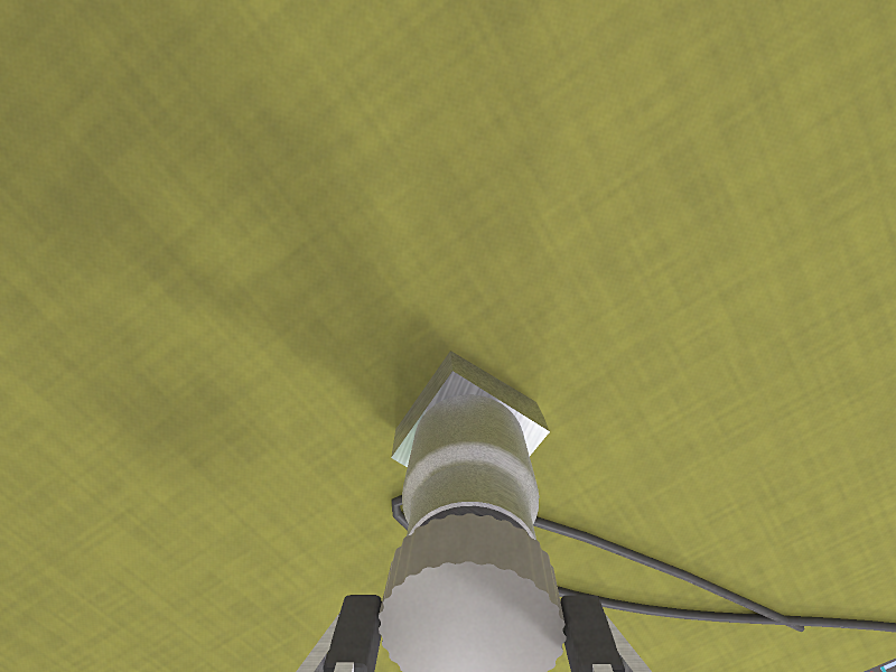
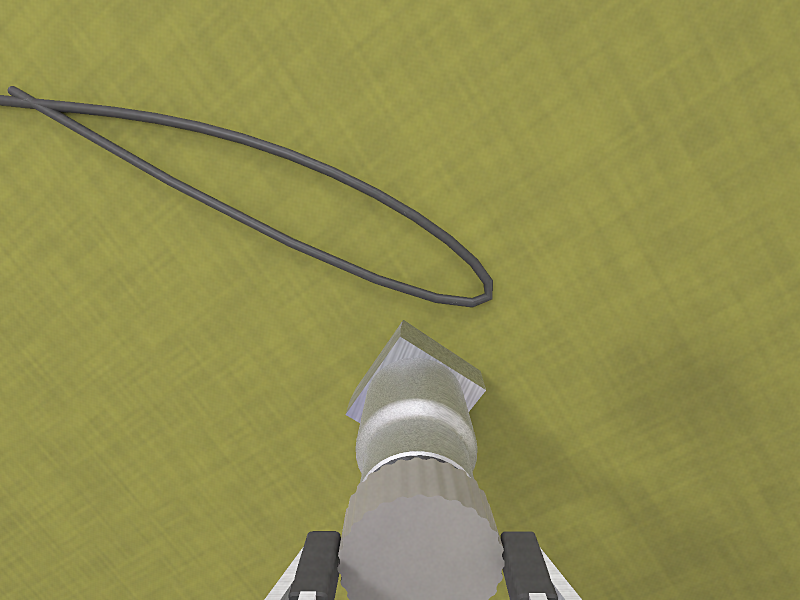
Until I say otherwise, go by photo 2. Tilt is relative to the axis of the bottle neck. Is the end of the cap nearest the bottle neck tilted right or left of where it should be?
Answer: left
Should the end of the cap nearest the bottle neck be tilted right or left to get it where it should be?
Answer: right
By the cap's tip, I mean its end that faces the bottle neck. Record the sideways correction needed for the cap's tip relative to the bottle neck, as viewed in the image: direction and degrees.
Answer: Right, 2°
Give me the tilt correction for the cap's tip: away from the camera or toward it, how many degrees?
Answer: Toward the camera, 2°
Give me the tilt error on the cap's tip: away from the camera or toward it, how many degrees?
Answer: Away from the camera, 2°
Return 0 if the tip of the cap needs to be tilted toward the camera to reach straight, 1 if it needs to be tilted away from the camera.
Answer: 0
